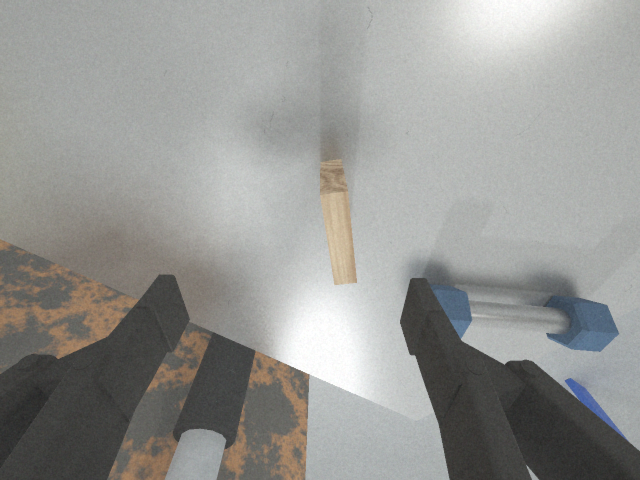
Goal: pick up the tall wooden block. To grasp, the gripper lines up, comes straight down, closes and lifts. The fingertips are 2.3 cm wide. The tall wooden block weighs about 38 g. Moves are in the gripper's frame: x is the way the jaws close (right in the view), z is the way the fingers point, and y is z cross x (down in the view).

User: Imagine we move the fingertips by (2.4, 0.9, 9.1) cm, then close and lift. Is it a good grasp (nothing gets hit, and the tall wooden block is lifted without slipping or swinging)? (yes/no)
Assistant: yes

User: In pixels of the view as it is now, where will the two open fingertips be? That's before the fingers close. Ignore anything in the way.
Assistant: (272, 216) and (402, 218)

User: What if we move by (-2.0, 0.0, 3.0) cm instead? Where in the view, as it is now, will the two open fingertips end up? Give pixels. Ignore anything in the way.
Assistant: (168, 255) and (349, 258)

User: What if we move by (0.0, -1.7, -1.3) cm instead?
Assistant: (155, 290) and (422, 293)

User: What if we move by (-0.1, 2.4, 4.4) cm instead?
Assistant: (222, 275) and (376, 277)

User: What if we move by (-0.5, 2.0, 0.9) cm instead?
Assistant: (190, 314) and (381, 317)
